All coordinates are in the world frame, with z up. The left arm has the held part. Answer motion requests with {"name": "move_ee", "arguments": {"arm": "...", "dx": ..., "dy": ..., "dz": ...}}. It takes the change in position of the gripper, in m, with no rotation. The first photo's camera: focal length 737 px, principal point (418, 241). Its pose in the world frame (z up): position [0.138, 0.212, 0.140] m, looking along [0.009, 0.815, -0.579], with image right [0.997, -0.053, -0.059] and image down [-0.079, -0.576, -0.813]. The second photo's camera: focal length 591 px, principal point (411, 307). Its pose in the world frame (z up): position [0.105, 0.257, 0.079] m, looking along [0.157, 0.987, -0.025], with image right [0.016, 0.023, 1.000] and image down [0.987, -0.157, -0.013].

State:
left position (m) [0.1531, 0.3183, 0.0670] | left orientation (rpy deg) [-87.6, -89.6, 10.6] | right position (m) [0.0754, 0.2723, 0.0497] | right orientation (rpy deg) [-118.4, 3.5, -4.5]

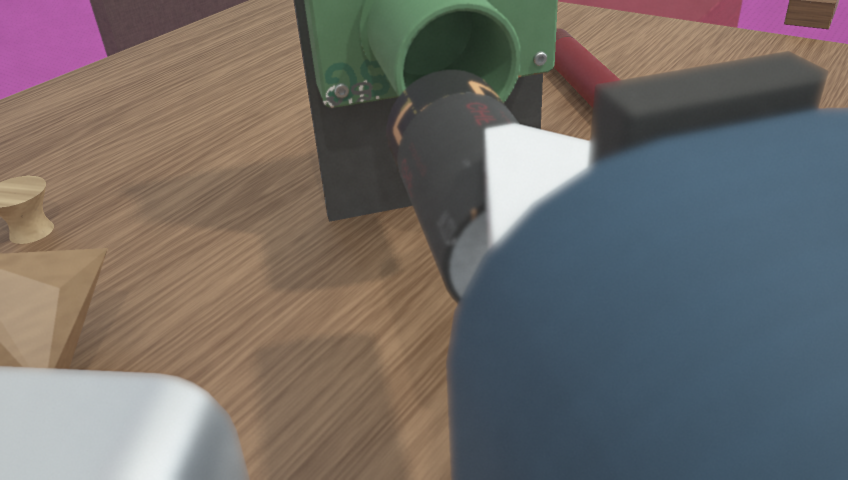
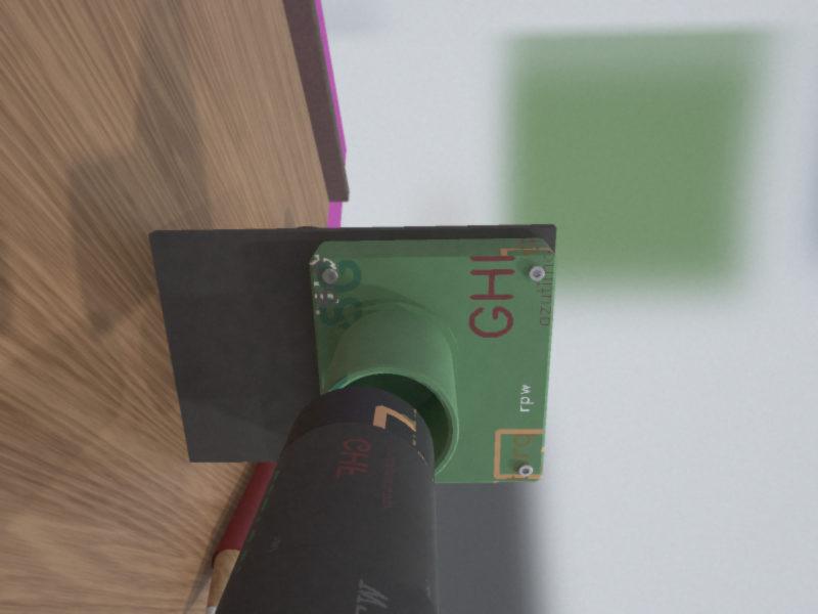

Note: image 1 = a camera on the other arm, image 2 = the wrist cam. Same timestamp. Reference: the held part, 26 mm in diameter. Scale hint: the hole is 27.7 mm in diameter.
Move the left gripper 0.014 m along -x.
{"name": "move_ee", "arguments": {"arm": "left", "dx": -0.0140, "dy": 0.0000, "dz": 0.0000}}
